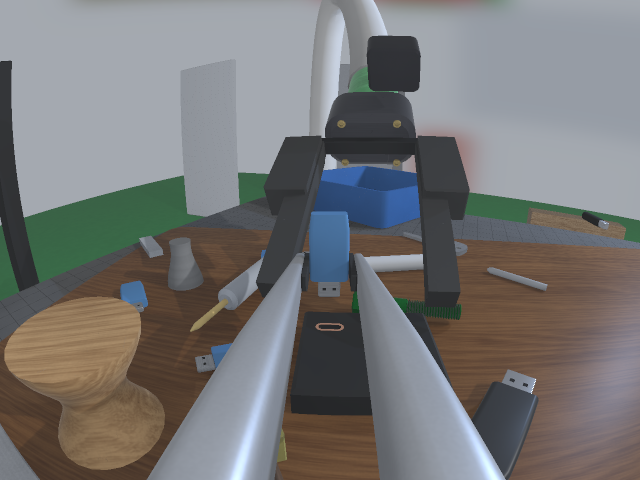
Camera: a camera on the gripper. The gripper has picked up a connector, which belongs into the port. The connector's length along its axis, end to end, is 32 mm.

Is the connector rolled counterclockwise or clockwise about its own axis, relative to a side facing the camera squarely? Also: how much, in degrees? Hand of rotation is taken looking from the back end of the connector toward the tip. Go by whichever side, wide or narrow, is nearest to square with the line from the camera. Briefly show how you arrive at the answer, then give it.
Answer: Across its tip, its midline runs from (318, 295) to (339, 295)
Square to the camera, that would run from (318, 295) to (339, 295)
So it's rolled about 0°
Answer: 0°
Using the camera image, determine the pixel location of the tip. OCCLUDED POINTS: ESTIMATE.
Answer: (329, 295)
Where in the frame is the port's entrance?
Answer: (329, 326)
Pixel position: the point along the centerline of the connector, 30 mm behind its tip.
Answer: (329, 218)
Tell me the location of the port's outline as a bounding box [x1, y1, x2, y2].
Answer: [318, 324, 341, 329]
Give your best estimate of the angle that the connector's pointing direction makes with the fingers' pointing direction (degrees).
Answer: 90°
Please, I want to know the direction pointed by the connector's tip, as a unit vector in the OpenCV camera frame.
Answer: [0.01, 0.95, 0.31]
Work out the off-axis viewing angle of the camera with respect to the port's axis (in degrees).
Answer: 56°
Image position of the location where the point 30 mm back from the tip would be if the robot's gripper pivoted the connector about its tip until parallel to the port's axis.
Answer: (330, 218)
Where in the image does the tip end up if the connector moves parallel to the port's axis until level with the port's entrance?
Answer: (328, 326)
